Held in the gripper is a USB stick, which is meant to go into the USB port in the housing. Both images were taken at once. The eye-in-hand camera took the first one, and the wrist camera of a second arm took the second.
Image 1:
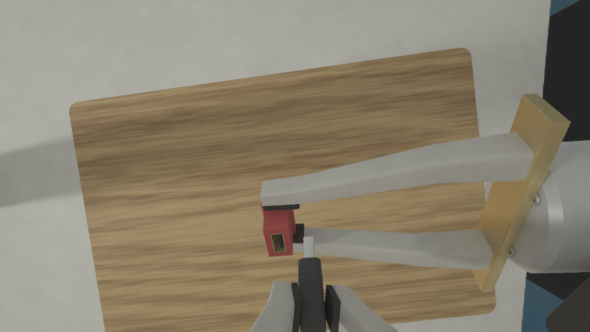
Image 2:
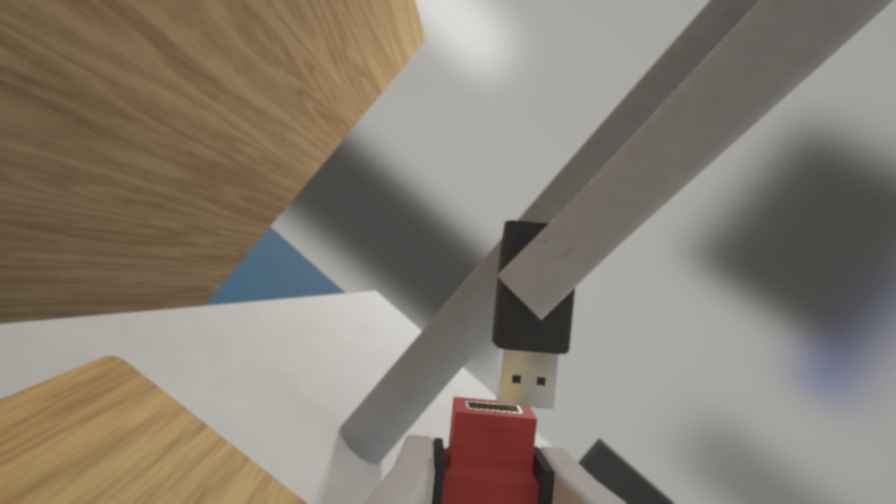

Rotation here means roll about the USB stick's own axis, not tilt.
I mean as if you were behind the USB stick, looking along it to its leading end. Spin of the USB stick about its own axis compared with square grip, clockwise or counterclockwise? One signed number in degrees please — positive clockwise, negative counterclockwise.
-14
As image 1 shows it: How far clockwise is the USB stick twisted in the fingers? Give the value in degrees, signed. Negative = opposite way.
-14
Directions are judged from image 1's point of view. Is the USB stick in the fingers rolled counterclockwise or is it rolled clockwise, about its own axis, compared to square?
counterclockwise
